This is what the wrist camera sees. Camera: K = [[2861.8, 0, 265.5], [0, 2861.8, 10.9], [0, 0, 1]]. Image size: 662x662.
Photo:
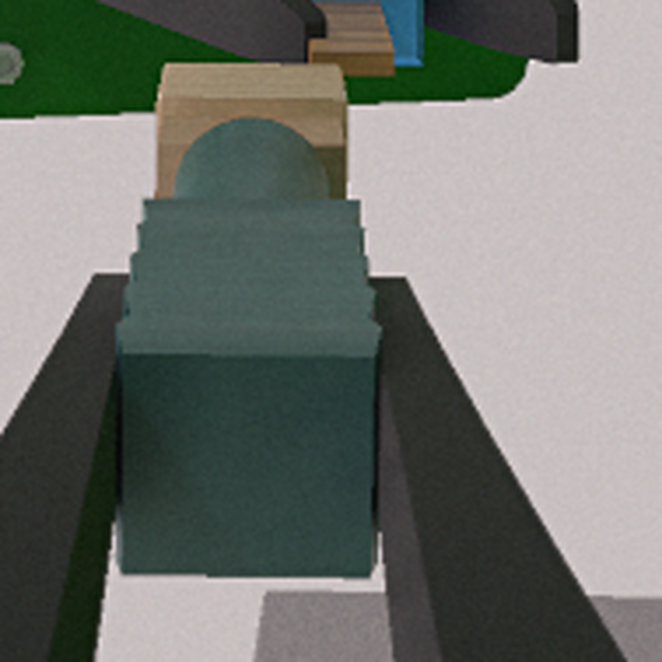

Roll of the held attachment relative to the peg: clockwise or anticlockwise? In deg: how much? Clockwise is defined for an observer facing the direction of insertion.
1° clockwise
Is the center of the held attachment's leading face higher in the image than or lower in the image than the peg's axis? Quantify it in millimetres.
4.1 mm lower
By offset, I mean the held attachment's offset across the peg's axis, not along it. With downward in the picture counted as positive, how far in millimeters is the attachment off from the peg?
+4.1 mm
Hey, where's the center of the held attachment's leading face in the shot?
(252, 121)
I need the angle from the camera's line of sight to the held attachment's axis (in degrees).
10
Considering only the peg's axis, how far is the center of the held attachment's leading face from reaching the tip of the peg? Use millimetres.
Hard to tell from nearly end-on: about 0 to 7 mm. A side view would help.
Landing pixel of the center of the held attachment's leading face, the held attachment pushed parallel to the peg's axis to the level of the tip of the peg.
(252, 120)
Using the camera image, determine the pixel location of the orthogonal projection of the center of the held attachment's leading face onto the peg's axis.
(353, 65)
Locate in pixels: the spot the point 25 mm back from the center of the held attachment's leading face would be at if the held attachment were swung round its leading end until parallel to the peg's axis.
(251, 190)
